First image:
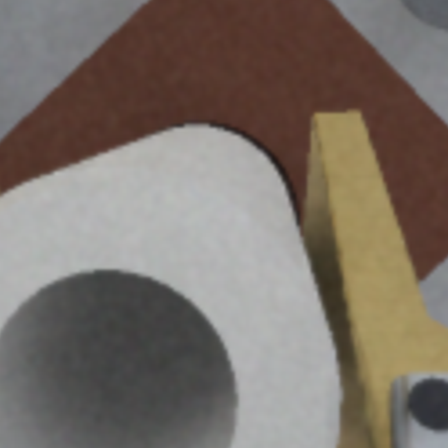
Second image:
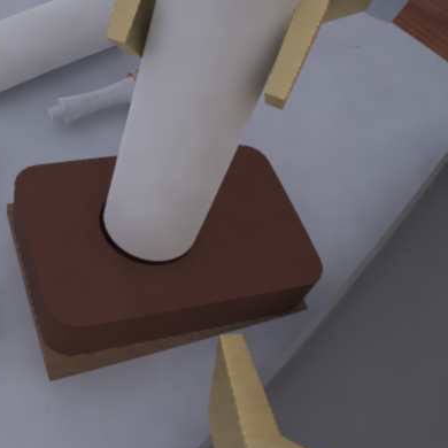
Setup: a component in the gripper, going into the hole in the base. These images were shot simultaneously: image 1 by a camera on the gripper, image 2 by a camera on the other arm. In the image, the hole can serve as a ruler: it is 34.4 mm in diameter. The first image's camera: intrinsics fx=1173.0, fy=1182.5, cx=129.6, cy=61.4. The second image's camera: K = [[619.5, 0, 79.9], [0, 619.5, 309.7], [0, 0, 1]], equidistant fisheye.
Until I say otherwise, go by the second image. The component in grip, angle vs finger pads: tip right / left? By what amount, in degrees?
Left, 5°
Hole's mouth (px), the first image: (200, 220)
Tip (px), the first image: (196, 221)
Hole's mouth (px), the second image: (147, 224)
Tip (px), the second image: (151, 221)
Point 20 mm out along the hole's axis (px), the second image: (160, 187)
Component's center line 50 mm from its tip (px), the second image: (187, 116)
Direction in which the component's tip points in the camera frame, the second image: [-0.12, 0.48, 0.87]
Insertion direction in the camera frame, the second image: [-0.12, 0.48, 0.87]
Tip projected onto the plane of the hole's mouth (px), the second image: (149, 225)
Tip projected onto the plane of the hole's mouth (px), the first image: (196, 220)
